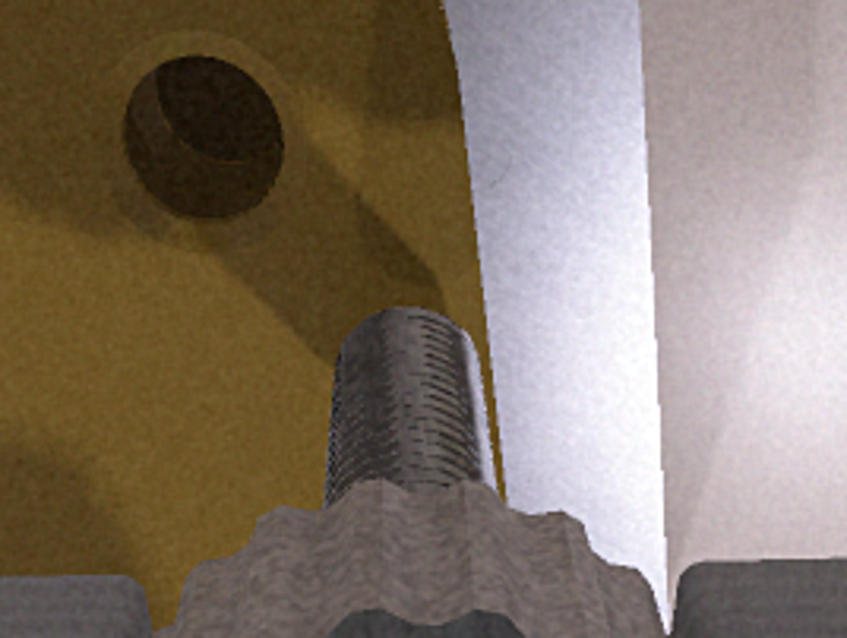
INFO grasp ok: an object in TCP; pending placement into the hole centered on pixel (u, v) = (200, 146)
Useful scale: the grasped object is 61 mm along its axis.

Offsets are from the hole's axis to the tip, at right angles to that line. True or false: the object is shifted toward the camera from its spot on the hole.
False
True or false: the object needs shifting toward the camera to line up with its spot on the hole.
True
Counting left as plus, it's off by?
-18.6 mm
